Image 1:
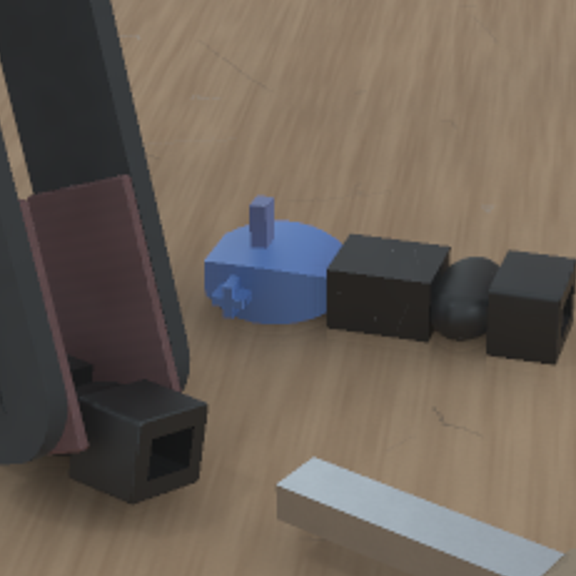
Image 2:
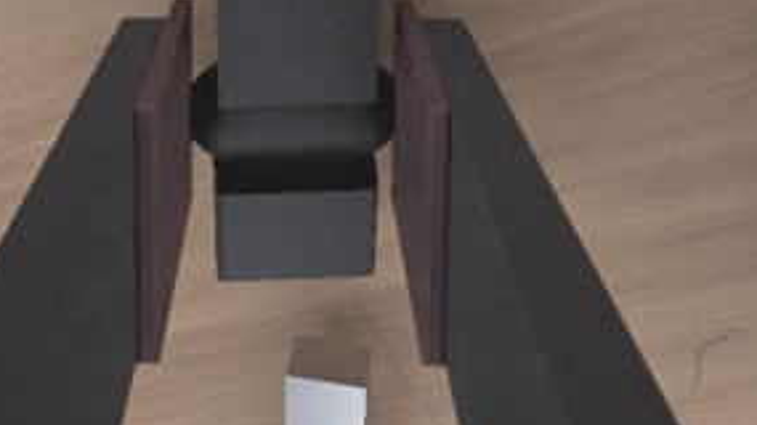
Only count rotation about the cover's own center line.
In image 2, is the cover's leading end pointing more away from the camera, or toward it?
Away
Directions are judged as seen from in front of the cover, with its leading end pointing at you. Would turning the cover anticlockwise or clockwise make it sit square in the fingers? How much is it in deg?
Anticlockwise, 4 degrees
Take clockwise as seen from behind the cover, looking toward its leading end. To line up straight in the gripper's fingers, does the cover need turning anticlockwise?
No
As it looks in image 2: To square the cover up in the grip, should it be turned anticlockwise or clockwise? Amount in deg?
Clockwise, 4 degrees
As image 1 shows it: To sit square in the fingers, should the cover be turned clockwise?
No
